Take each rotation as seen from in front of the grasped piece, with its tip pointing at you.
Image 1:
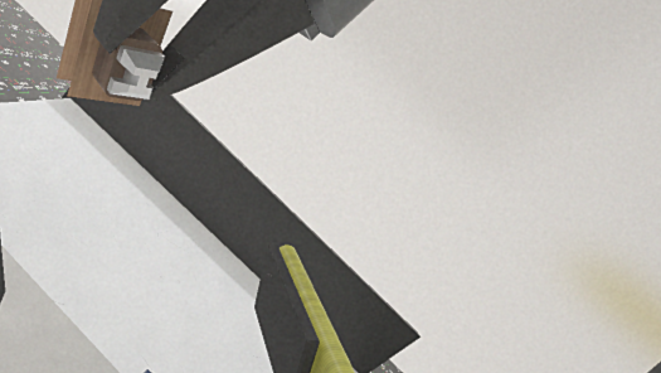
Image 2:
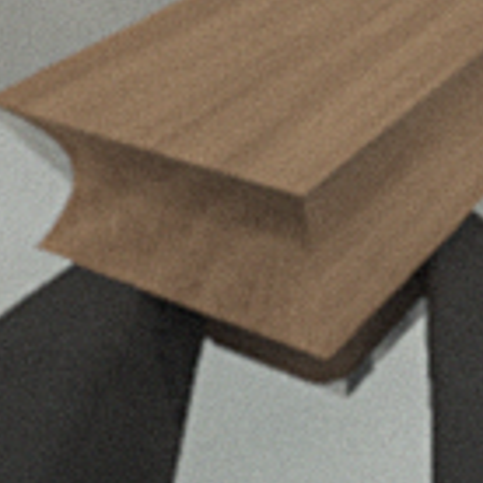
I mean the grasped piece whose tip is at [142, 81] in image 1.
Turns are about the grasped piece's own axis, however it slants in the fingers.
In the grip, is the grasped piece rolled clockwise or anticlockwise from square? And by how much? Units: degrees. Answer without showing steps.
31 degrees anticlockwise
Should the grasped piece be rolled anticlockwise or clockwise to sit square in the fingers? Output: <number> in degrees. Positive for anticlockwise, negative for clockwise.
-31
